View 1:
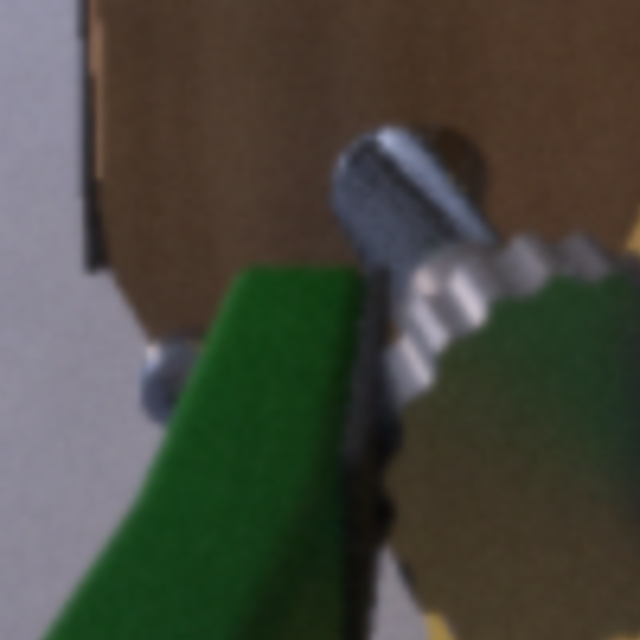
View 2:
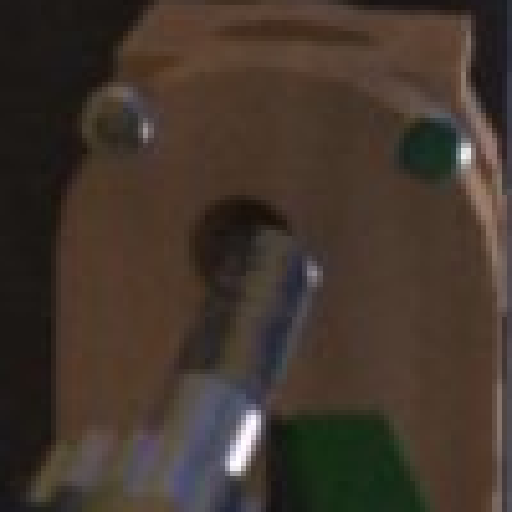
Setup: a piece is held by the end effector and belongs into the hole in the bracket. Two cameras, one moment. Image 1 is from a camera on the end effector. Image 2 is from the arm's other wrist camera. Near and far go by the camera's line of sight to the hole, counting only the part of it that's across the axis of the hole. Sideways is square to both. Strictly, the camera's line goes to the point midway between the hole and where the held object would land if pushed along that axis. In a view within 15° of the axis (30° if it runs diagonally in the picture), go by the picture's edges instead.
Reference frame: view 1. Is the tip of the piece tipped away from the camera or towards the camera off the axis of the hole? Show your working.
If it were straight, the piece would be seen about 28° from end-on
It's seen about 23° from end-on
Its rear end leans 28 - 23 = 5° towards the camera, so its tip points away from the camera
Final answer: away

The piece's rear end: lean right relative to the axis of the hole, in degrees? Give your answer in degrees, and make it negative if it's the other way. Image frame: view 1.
6

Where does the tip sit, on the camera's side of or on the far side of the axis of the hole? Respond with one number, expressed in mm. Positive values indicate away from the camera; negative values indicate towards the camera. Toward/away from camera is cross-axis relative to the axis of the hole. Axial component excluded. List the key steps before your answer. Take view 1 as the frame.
View 1: tip at (386, 184), hole at (422, 191)
View 2: tip at (271, 268), hole at (242, 250)
Let g be the gap along the axis, d the offset away from view 1's camera, and s the offset to the right in view 1
s ≈ -2.1 mm
In view 1 it looks -1.3 mm out along the axis: 0.47 g + 0.88 d + 0.01 s = -1.3
In view 2 it looks 0.4 mm out along the axis: 0.41 g - 0.71 d + 0.57 s = 0.4
Solving: g = 0.7 mm, d = -1.8 mm
Final answer: -1.8

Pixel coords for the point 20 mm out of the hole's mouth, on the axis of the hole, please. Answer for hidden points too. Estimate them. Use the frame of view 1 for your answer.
(477, 350)

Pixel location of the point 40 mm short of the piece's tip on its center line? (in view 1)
(558, 449)

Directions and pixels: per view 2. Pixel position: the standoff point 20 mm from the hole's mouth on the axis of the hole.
(198, 358)

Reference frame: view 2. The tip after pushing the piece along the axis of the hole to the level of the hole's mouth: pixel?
(272, 265)

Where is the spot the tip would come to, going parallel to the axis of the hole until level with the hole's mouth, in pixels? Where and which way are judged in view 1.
(385, 180)

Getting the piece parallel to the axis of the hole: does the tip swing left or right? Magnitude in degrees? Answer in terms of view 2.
left, 1°
